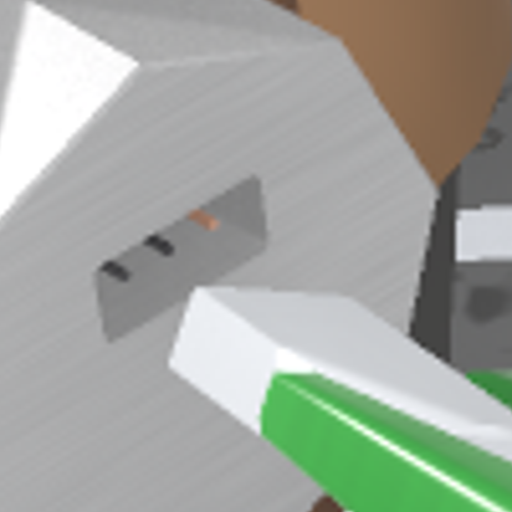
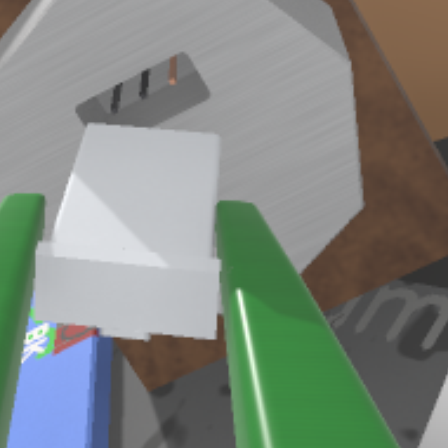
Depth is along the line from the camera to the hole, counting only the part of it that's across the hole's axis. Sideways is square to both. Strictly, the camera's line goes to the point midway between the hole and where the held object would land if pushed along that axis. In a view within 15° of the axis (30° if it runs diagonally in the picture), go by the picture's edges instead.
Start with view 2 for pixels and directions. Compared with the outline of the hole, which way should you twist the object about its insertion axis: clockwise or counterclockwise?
Twist it counterclockwise.

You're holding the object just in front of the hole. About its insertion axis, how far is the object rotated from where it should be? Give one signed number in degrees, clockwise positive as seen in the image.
+32°

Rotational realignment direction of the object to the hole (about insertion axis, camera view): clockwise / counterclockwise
counterclockwise

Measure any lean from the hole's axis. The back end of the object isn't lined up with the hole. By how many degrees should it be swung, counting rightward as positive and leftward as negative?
+3°

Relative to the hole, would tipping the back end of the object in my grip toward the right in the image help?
Yes

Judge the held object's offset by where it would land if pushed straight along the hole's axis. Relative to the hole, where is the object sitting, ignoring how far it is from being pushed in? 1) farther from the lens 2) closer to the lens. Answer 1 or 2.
1

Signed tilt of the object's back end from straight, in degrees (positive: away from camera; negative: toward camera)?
+2°

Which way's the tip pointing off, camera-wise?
Toward the camera.

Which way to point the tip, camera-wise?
Away from the camera.

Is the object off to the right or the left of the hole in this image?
The right
